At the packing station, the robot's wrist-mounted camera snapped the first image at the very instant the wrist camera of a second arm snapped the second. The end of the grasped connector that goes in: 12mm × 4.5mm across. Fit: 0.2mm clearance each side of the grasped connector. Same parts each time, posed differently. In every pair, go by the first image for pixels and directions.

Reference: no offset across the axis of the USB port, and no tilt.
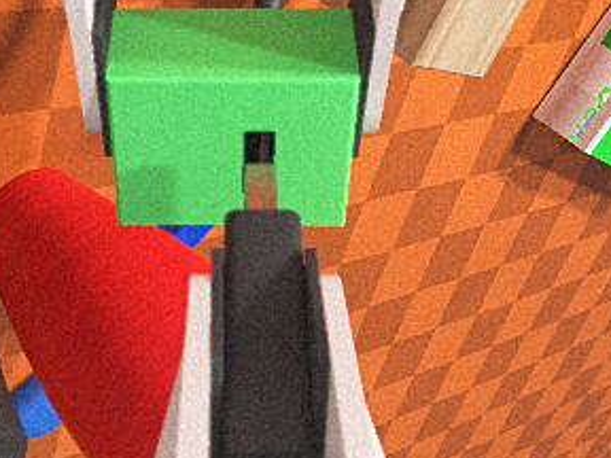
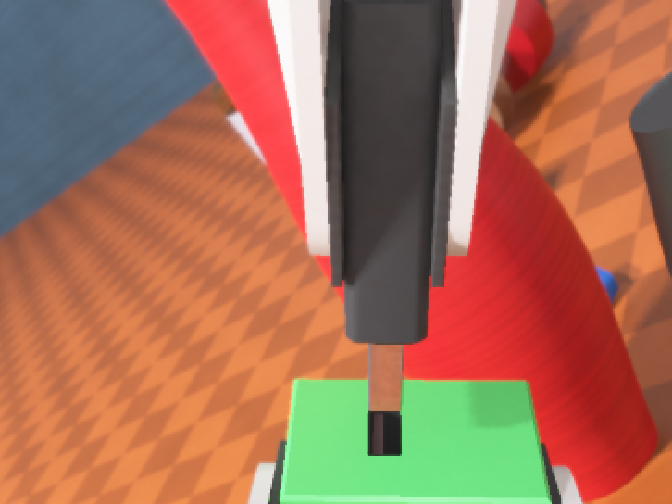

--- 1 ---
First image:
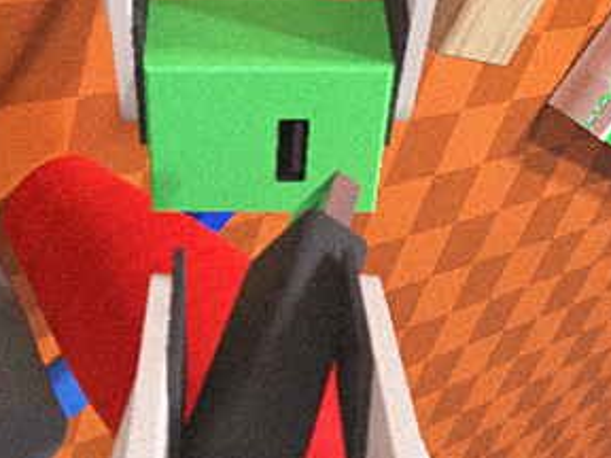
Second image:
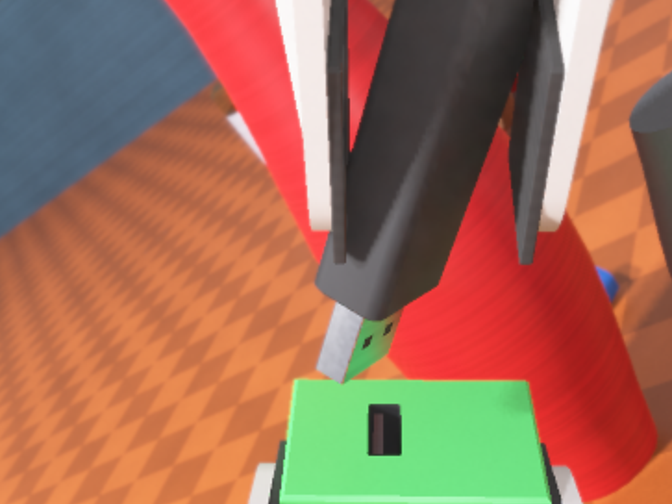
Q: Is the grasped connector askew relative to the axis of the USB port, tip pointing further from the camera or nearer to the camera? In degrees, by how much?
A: further, 2.5°

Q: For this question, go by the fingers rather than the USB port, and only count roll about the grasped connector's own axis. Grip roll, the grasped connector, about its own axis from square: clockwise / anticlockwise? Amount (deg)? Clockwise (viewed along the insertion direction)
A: clockwise, 32.0°

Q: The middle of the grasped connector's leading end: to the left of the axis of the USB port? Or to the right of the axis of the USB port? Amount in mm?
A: right, 4.5 mm

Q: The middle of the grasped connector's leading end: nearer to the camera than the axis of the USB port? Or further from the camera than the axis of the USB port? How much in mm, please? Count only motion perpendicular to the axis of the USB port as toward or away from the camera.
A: nearer, 0.3 mm

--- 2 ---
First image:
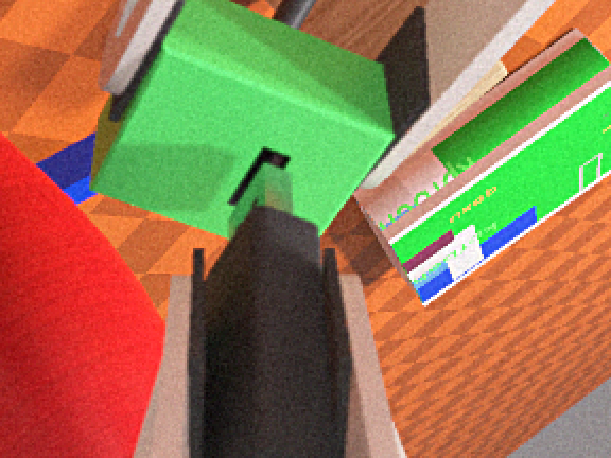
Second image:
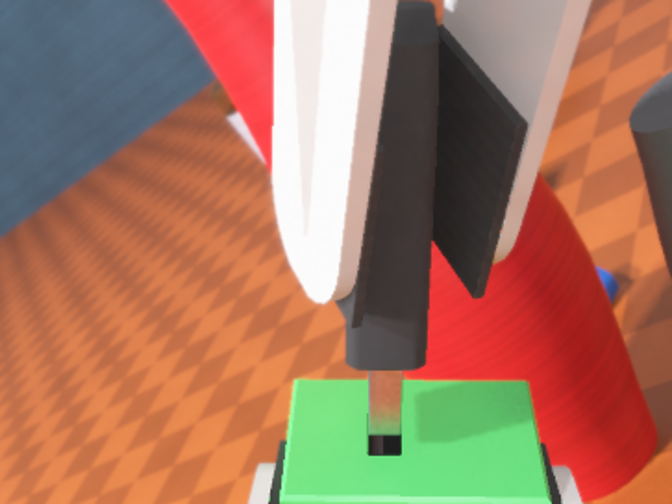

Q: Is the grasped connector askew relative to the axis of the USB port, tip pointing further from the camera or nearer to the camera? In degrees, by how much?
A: 0.0°

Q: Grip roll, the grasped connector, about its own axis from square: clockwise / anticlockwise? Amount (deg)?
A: clockwise, 25.3°

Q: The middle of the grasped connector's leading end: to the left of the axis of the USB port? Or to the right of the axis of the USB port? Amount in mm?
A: 0.0 mm

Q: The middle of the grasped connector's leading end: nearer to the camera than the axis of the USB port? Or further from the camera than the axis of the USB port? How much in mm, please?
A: 0.0 mm

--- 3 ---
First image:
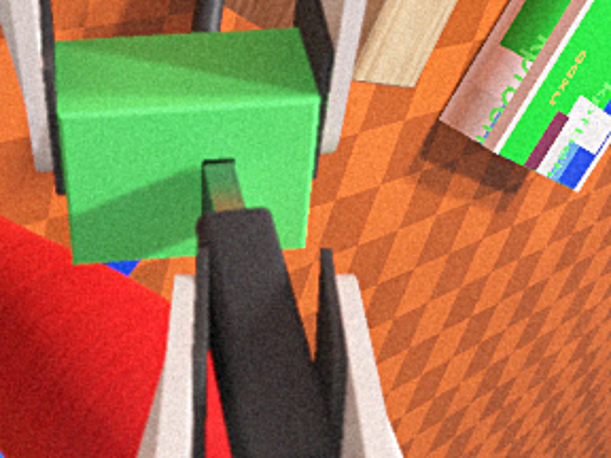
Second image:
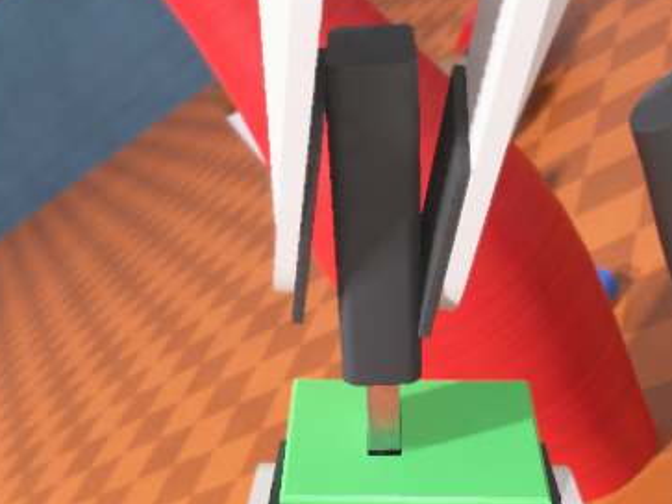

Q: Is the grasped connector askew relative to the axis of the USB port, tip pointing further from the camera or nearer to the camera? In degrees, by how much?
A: nearer, 2.5°

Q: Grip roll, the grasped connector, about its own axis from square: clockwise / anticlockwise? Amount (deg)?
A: clockwise, 0.3°

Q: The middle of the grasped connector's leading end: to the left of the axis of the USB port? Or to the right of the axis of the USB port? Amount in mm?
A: 0.0 mm

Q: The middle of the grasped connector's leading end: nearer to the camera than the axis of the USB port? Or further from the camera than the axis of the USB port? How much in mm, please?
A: 0.0 mm
